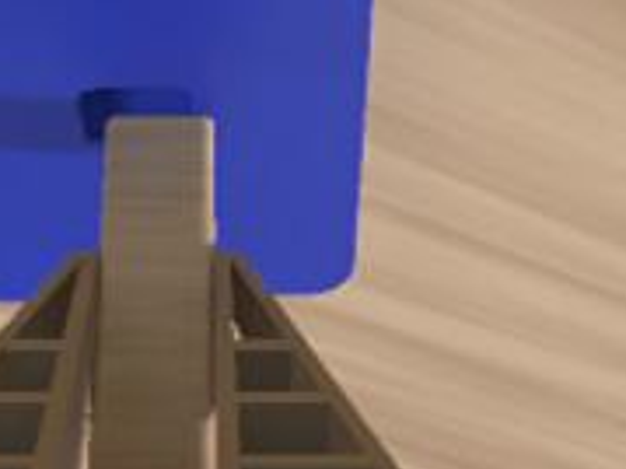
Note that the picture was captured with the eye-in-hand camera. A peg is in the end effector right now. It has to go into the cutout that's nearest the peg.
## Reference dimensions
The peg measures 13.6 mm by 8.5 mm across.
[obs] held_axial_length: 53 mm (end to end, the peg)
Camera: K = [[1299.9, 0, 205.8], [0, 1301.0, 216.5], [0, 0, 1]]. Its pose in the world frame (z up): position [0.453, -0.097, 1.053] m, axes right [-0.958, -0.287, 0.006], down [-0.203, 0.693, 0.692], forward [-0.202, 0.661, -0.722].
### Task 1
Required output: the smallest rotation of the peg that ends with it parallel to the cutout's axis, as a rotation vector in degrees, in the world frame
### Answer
[9, 2, 0]
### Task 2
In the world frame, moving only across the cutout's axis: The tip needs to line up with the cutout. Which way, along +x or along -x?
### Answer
+x
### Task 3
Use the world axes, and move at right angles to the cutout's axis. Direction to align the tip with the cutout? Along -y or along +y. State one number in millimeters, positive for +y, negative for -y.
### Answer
-1.0
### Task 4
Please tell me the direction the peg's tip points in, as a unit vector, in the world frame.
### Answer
[0.04, -0.16, -0.99]
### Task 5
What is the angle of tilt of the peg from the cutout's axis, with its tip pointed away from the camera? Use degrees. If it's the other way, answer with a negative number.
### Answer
-9
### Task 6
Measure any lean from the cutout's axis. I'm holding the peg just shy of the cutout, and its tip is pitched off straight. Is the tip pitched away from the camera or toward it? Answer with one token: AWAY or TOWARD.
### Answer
TOWARD
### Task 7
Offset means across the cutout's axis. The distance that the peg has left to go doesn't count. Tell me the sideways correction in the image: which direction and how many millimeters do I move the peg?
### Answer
Left, 3.6 mm
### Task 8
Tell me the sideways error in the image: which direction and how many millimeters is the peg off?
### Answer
Right, 3.6 mm
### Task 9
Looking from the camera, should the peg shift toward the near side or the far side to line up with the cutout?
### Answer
Near side
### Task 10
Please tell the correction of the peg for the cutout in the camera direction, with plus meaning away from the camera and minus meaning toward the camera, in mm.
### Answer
-1.9 mm
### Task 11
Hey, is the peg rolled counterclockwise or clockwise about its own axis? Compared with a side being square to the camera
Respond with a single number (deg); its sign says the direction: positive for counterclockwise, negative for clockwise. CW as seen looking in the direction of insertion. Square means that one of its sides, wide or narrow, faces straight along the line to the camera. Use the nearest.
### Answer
3
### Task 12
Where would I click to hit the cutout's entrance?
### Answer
[134, 116]
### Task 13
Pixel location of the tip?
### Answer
[161, 132]
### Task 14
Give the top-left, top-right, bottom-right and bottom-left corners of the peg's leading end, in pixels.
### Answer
[114, 115], [206, 115], [206, 148], [117, 148]
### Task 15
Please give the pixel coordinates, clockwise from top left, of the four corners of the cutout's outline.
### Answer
[77, 91], [186, 88], [189, 140], [83, 143]
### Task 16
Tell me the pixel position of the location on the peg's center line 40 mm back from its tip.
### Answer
[153, 405]
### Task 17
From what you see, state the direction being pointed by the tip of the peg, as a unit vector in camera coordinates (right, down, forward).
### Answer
[0.00, -0.80, 0.60]
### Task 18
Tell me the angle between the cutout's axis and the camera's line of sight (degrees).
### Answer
39°
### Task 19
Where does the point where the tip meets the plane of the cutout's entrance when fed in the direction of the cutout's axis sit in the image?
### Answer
[161, 129]
